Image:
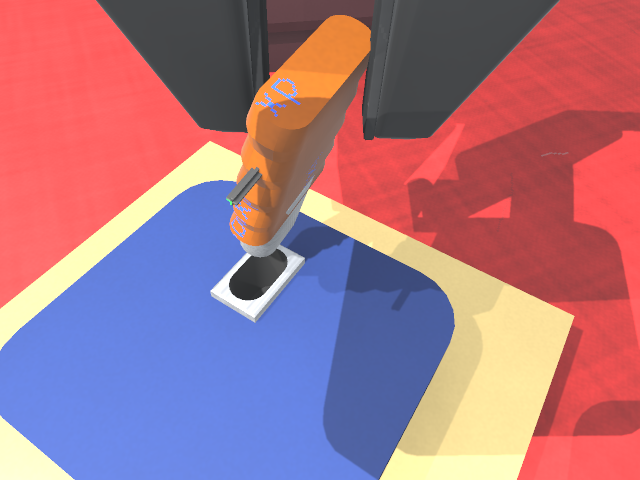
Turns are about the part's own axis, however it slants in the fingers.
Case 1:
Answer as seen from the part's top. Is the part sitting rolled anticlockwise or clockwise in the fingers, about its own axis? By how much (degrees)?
Clockwise, 29°
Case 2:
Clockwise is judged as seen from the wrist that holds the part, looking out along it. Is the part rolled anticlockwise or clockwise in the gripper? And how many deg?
Clockwise, 29°
